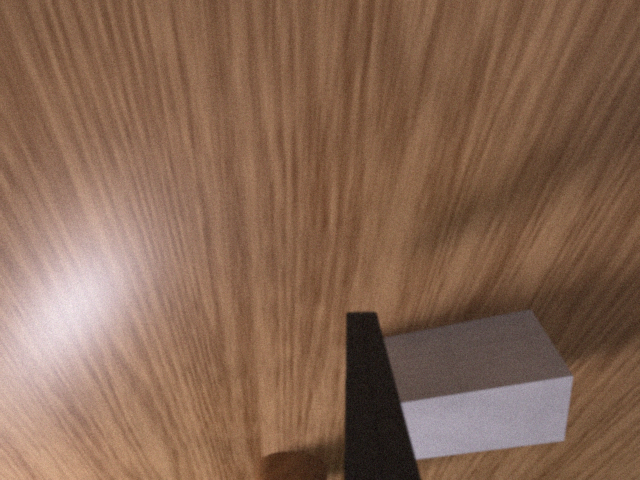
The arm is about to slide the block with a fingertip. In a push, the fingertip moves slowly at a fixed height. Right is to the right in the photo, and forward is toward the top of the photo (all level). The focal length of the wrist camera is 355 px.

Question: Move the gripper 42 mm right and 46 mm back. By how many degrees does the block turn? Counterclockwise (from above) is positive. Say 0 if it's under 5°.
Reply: 0

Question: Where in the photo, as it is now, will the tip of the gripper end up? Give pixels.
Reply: (442, 384)

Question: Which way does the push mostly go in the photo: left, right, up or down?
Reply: right

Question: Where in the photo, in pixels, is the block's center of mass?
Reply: (455, 389)

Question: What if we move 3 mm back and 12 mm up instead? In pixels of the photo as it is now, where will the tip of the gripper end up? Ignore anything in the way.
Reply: (362, 345)
